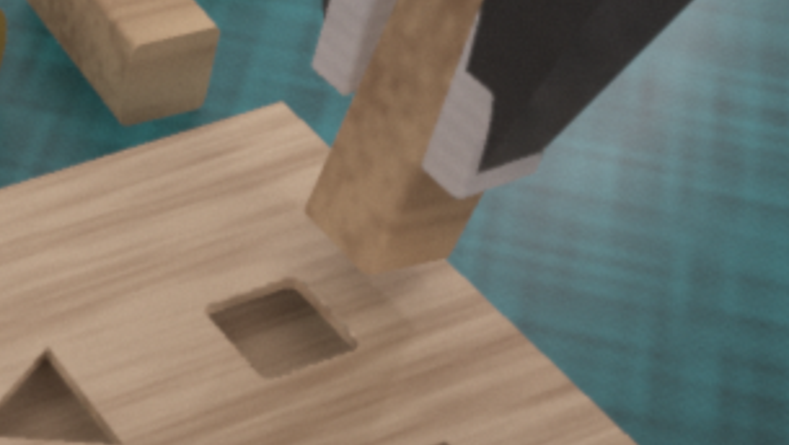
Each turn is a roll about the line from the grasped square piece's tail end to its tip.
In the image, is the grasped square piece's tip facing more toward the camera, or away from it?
away
